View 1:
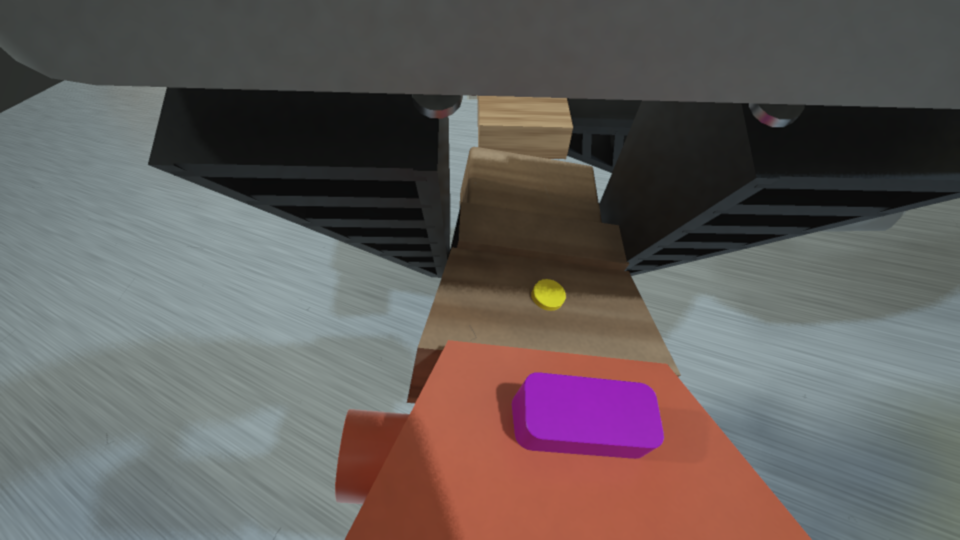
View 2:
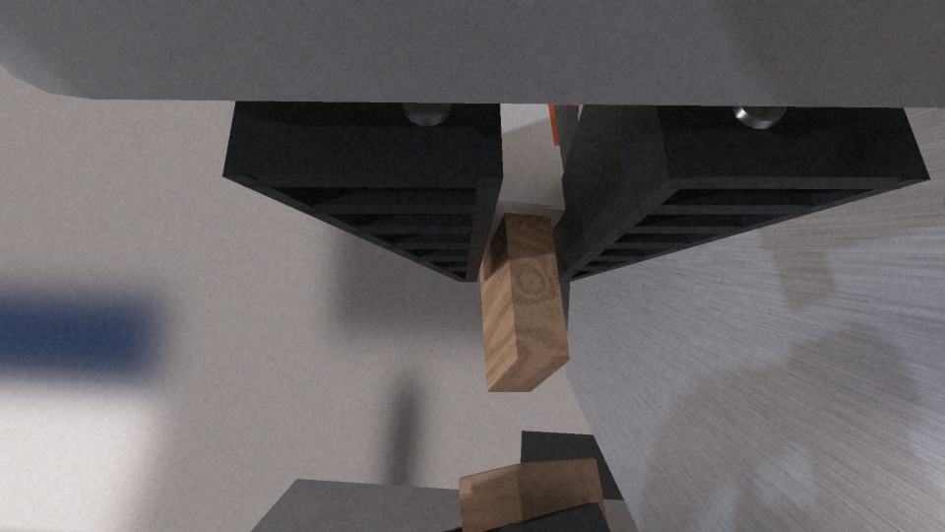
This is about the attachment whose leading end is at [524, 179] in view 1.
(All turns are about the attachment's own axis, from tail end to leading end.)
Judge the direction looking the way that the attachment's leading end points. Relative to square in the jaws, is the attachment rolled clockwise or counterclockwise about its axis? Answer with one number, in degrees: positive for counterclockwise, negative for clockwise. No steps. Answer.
-9
